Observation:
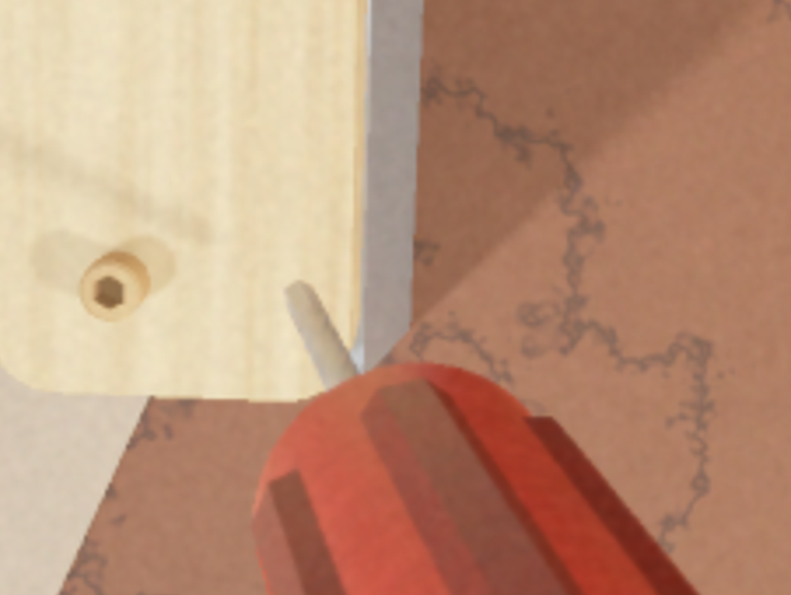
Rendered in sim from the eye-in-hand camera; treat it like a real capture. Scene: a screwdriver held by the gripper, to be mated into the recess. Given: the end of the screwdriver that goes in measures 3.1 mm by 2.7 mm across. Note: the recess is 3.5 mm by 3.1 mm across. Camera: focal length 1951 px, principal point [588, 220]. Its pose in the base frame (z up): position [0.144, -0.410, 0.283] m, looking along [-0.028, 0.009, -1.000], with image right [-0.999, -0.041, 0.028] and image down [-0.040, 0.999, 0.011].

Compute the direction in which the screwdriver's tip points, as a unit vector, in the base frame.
[0.25, -0.19, -0.95]
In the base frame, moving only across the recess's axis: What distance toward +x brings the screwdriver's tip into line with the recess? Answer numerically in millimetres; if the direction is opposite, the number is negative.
18.5
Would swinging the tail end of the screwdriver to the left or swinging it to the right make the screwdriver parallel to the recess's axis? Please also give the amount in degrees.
14 deg left
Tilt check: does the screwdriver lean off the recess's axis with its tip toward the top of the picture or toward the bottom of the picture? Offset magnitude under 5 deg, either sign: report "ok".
ok
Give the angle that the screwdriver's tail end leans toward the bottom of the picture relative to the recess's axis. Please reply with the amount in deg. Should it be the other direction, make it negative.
1
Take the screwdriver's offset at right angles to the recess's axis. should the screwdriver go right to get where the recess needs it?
no
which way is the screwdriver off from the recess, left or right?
right
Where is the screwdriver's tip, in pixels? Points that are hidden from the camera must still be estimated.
[298, 294]
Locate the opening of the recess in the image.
[109, 292]
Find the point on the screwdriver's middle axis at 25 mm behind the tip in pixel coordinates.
[337, 370]
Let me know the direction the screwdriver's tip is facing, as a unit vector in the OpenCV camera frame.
[-0.27, -0.21, 0.94]
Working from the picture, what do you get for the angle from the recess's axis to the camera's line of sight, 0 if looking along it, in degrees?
19
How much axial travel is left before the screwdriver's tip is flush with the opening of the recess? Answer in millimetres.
3.4 mm
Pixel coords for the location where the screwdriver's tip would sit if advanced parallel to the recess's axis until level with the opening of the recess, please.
[302, 285]
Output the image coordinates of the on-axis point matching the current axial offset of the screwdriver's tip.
[100, 301]
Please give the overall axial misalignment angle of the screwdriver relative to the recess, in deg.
14
